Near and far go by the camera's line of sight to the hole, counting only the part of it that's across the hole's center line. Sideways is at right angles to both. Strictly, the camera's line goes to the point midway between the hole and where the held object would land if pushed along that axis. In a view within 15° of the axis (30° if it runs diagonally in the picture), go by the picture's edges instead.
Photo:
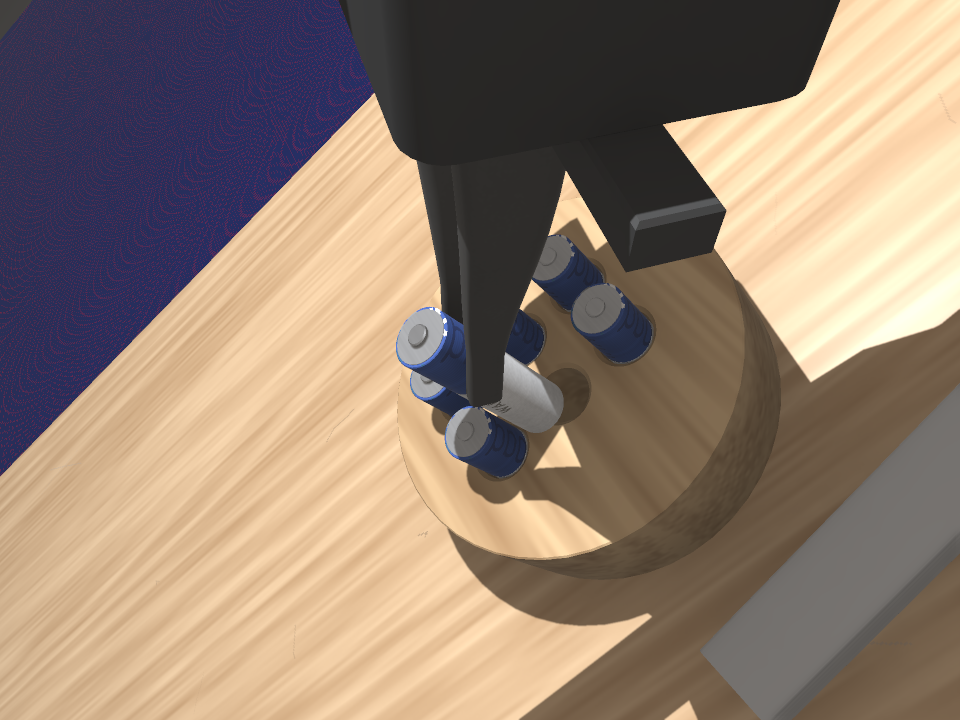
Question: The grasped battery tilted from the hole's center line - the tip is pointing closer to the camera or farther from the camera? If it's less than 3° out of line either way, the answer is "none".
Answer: none

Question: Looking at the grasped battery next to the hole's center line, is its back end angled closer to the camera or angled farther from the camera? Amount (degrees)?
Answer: 2° farther

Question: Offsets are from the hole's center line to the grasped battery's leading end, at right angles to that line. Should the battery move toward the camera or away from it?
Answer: toward

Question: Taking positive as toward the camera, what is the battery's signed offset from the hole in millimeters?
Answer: -1.2 mm

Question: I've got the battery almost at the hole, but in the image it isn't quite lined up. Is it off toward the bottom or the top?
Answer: bottom

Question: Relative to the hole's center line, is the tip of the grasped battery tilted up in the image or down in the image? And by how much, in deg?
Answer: 2° up

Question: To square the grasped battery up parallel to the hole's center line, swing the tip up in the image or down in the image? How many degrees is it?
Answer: 2° down
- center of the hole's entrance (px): [561, 393]
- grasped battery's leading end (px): [540, 407]
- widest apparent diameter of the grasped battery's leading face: 54 px
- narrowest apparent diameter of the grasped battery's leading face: 44 px
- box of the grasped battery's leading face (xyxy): [517, 381, 564, 433]
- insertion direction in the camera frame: [0.55, 0.36, 0.76]
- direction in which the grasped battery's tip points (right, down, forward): [0.59, 0.35, 0.73]
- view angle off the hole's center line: 34°
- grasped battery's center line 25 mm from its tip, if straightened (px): [490, 374]
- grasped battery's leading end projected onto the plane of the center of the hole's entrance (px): [545, 410]
